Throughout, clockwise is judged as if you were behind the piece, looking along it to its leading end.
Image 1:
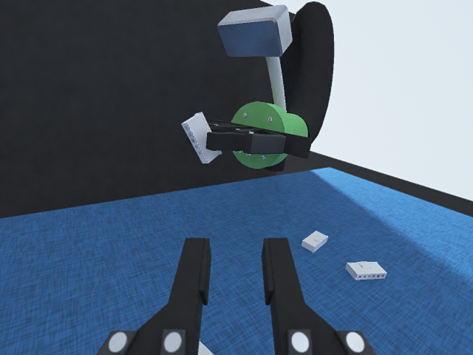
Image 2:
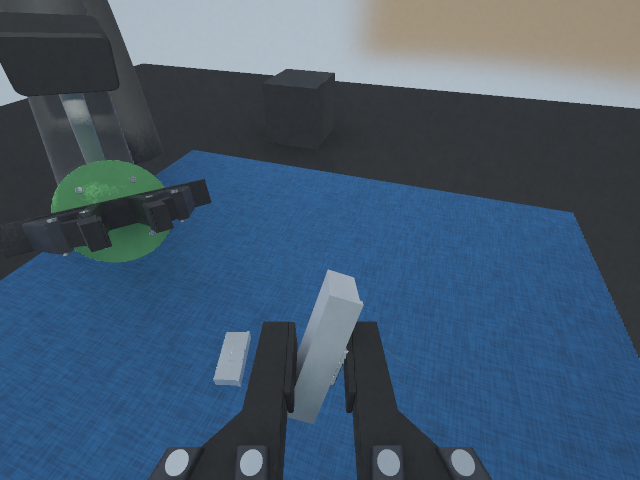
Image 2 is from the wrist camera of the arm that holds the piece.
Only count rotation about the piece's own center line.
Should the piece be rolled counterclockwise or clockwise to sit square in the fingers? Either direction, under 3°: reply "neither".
counterclockwise
